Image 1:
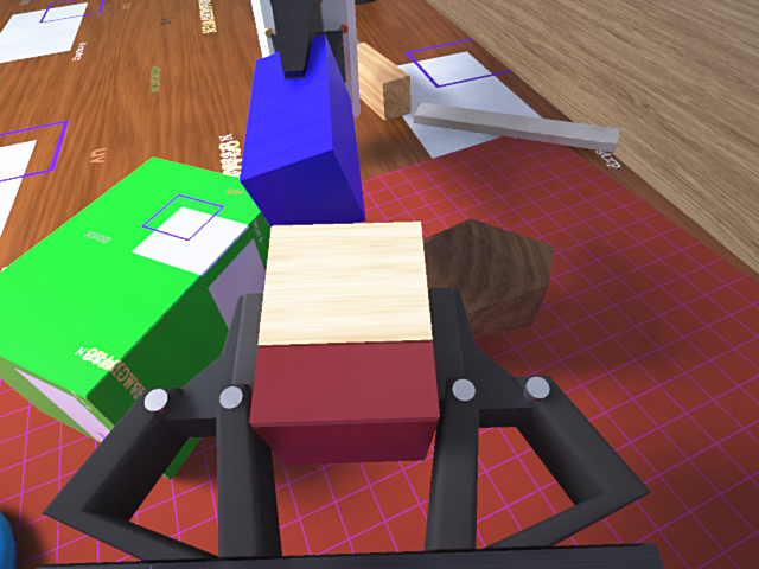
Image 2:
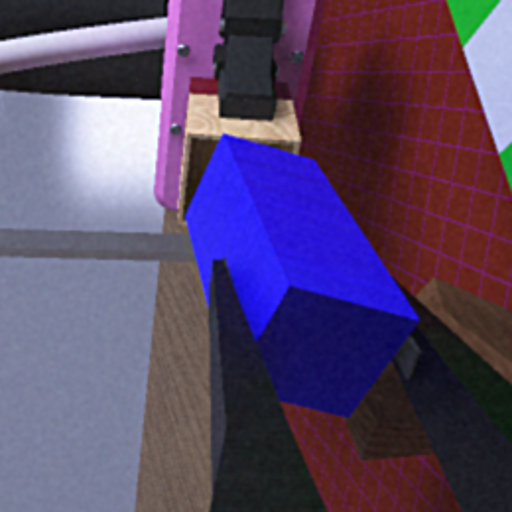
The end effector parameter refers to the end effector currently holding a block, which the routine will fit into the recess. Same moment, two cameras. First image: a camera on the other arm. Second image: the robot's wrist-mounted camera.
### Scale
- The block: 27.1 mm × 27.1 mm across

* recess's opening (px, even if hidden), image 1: (350, 265)
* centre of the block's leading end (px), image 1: (306, 202)
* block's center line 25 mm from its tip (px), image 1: (306, 151)
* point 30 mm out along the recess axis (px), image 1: (350, 180)
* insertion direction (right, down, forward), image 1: [0.03, 0.85, -0.53]
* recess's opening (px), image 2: (235, 185)
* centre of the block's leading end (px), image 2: (248, 188)
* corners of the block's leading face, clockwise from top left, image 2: (223, 132), (314, 160), (270, 240), (185, 216)
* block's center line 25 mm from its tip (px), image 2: (267, 234)
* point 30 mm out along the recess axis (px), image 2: (238, 239)
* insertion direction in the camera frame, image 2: [0.16, -0.59, 0.79]
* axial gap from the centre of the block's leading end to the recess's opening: 23 mm
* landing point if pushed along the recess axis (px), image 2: (244, 149)
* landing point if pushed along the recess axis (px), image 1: (301, 269)

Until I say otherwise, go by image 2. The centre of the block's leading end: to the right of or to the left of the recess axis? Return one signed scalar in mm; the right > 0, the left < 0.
4

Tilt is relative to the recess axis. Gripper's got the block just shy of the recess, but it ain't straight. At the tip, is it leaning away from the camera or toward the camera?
Away

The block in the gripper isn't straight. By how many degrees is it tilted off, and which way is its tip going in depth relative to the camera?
2°, tip away from the camera

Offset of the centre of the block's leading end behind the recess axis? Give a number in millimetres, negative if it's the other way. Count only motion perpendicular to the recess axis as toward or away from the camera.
-12

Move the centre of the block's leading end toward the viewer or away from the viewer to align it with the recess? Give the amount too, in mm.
away, 12 mm

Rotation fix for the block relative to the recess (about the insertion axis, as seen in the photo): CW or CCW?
CCW

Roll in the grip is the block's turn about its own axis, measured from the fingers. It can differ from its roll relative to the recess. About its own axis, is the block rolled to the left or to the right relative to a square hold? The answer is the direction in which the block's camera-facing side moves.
right

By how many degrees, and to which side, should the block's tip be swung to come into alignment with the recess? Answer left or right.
9 degrees, right

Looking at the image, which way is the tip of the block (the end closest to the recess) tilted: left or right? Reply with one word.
left

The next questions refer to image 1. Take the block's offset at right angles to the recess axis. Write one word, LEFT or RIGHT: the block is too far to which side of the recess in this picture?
LEFT

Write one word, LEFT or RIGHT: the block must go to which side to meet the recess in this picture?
RIGHT
